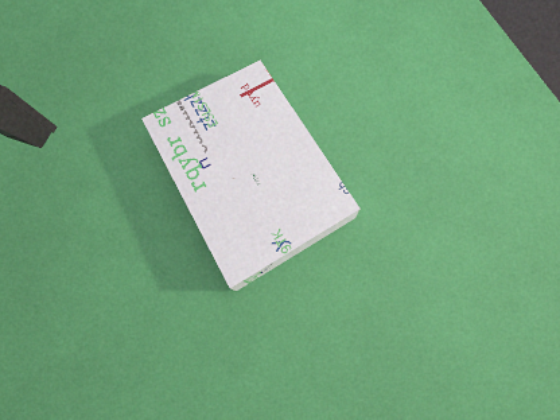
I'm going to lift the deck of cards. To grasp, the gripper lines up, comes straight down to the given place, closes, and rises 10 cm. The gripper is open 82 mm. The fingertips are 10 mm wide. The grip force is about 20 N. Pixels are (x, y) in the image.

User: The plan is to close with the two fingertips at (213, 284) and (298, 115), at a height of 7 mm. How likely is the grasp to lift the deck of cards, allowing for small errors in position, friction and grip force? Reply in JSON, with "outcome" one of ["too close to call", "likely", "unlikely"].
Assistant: {"outcome": "too close to call"}
